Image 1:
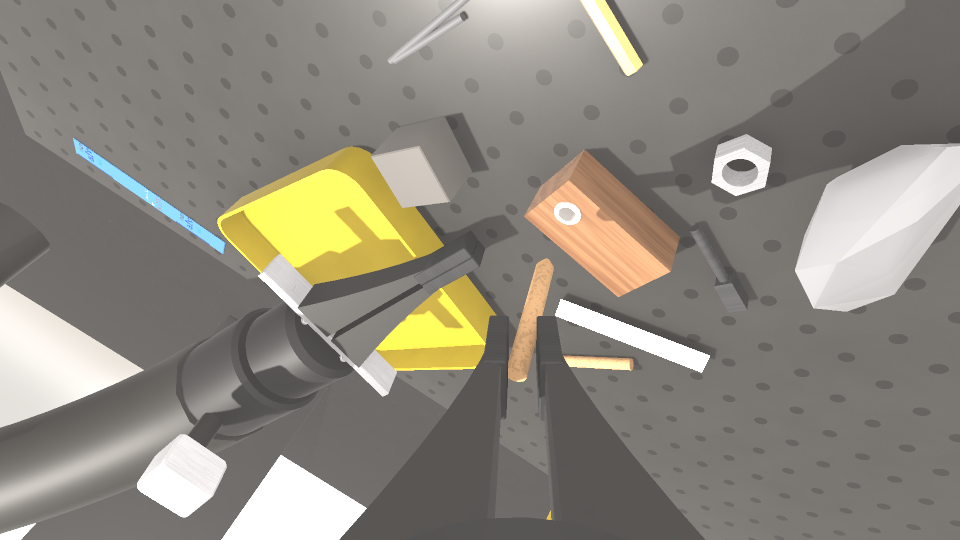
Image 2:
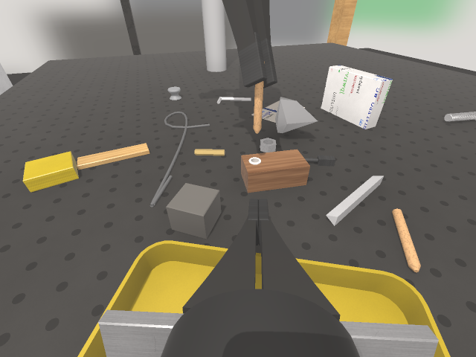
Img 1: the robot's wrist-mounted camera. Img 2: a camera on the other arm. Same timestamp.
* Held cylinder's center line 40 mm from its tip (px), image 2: [259, 87]
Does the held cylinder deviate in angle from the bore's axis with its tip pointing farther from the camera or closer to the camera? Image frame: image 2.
Closer
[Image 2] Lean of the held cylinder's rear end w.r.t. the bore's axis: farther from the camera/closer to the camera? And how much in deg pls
Farther, 11 degrees
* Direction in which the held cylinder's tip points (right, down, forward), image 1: [0.26, -0.64, 0.73]
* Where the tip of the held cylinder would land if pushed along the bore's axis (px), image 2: [255, 160]
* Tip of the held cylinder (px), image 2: [257, 133]
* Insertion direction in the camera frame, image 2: [0.00, 0.80, 0.60]
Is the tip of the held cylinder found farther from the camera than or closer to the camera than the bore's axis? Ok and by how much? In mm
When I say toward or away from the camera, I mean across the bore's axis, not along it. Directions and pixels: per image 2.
0 mm
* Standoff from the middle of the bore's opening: 30 mm
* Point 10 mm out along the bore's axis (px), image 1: [560, 228]
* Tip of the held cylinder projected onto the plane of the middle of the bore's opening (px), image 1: [568, 215]
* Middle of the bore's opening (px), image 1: [567, 214]
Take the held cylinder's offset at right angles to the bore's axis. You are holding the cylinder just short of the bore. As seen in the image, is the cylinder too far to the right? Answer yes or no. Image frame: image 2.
Yes
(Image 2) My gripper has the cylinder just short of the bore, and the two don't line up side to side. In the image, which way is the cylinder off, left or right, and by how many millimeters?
Right, 1 mm
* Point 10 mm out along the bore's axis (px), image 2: [255, 151]
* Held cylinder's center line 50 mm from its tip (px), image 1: [522, 352]
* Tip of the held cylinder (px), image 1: [546, 261]
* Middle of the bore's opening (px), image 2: [255, 160]
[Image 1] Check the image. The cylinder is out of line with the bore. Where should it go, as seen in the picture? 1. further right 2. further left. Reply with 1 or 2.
2
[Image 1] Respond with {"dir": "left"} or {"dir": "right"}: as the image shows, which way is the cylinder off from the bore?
{"dir": "right"}
